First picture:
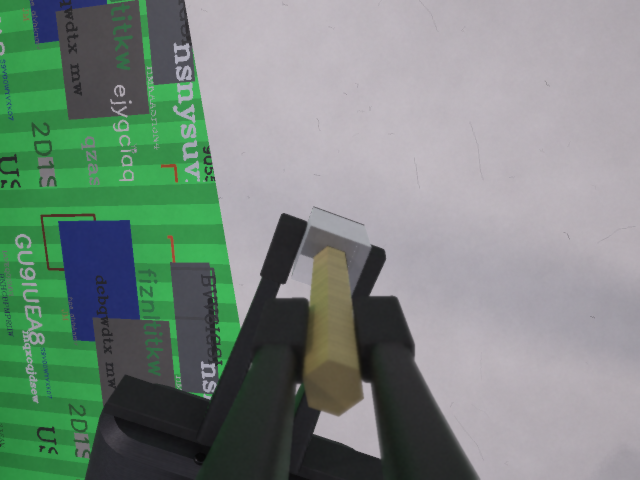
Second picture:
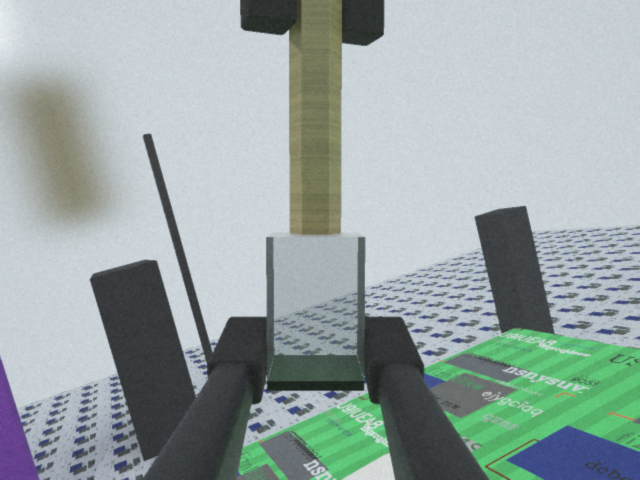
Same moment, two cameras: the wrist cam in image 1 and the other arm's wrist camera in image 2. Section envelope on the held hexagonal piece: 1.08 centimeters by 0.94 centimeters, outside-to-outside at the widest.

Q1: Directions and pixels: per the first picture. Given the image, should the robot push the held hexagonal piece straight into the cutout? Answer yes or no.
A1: Yes. It's lined up and straight, so slide it straight in.
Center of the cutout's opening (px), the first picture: [330, 263]
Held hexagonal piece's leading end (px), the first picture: [330, 263]
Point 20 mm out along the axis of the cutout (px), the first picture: [331, 285]
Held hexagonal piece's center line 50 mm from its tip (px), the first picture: [332, 335]
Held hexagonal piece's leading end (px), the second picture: [315, 233]
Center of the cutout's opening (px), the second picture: [315, 234]
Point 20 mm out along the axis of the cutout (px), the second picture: [315, 137]
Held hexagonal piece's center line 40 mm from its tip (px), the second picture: [315, 37]
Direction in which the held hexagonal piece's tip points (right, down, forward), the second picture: [0.00, 1.00, 0.08]
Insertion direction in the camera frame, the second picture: [0.00, 1.00, 0.08]
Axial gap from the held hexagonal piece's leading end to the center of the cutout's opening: 0.2 mm
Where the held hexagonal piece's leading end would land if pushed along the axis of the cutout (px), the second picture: [315, 234]
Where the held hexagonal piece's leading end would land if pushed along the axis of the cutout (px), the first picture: [330, 263]
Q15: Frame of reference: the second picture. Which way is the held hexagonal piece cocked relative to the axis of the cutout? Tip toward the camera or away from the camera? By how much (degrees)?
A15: 0°
